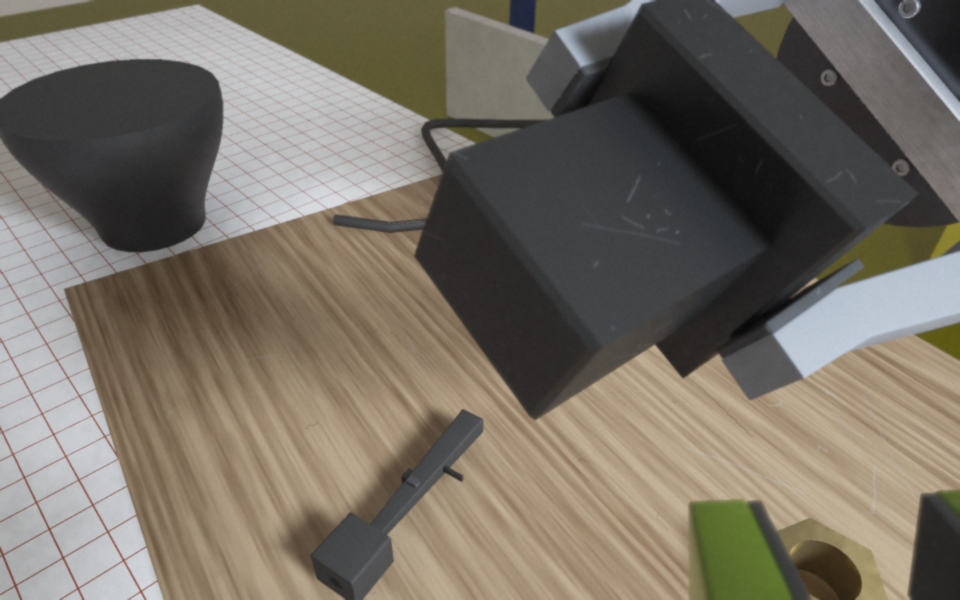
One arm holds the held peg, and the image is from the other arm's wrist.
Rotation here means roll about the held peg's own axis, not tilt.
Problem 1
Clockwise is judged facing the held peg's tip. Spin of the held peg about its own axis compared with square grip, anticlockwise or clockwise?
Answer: anticlockwise
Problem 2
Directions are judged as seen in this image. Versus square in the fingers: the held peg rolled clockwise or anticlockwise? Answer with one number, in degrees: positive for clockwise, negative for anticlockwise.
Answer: -7.8
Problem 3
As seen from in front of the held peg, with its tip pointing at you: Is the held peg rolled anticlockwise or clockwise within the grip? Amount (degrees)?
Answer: anticlockwise, 7.8°
